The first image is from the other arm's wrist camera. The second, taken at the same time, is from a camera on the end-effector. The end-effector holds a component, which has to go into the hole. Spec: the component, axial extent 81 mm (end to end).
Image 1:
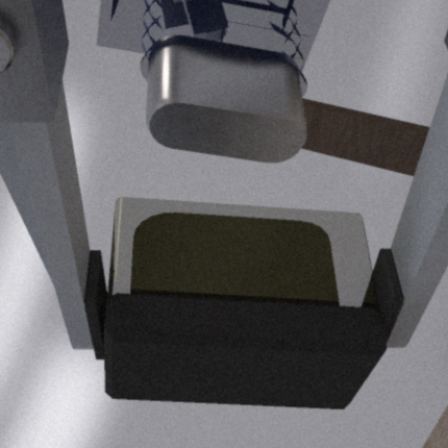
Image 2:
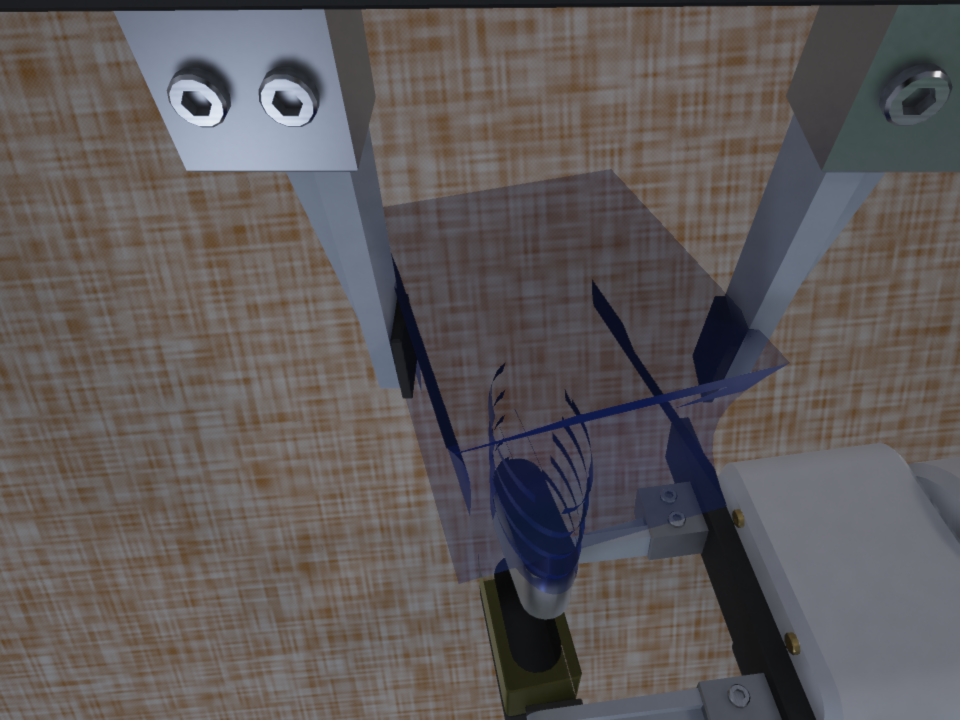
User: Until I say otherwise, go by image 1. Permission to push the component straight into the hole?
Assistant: No. Roll the component 6° clockwise, as seen from its back end. Then slide it straight in.
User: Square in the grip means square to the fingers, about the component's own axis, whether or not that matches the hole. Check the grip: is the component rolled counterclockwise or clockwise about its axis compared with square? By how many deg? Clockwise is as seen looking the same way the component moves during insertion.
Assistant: counterclockwise, 19°
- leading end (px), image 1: [227, 134]
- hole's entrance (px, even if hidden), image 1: [232, 243]
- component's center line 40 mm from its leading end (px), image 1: [221, 5]
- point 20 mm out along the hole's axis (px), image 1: [228, 155]
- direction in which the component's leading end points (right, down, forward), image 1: [-0.01, 0.84, -0.55]
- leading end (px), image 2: [529, 559]
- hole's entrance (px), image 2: [526, 609]
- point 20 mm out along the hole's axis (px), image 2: [528, 571]
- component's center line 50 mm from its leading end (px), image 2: [539, 416]
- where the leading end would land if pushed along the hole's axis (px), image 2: [526, 609]
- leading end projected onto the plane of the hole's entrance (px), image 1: [232, 243]
